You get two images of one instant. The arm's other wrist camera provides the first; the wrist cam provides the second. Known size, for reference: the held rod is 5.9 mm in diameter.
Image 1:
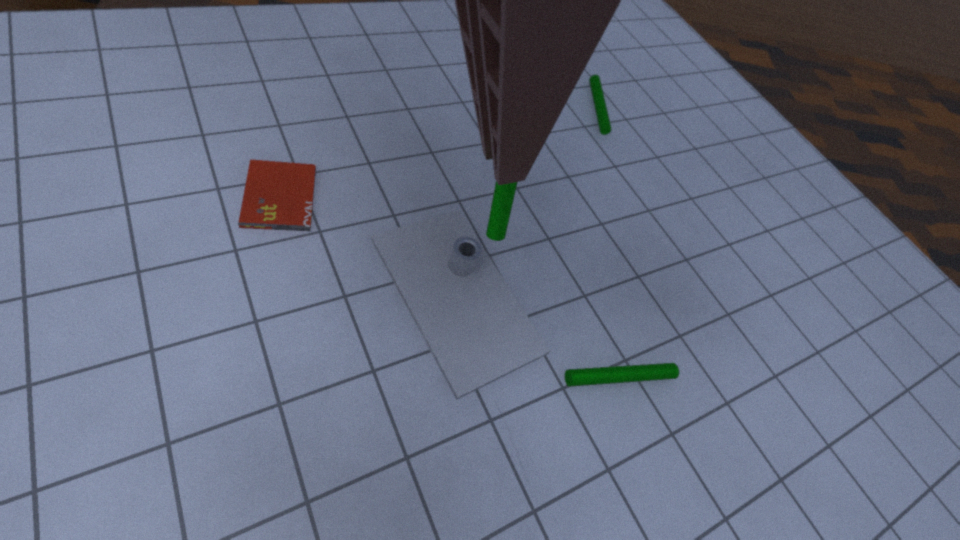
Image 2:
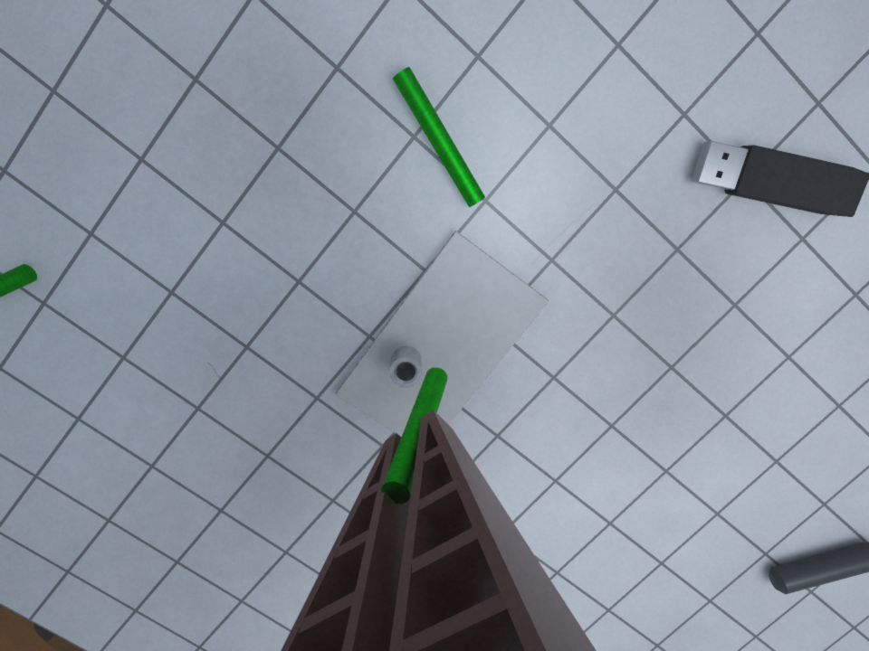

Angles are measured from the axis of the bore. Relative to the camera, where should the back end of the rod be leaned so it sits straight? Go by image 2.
Toward the camera

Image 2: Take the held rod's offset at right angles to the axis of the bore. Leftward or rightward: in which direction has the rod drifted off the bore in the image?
Rightward

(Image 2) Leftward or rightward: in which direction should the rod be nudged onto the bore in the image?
Leftward

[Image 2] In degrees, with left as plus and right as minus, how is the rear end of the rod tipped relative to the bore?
+13°

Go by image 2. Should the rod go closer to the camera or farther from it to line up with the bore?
Farther

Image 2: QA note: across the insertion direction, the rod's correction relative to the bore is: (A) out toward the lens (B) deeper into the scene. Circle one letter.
B

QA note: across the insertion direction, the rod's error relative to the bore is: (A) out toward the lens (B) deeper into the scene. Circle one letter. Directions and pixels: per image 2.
A
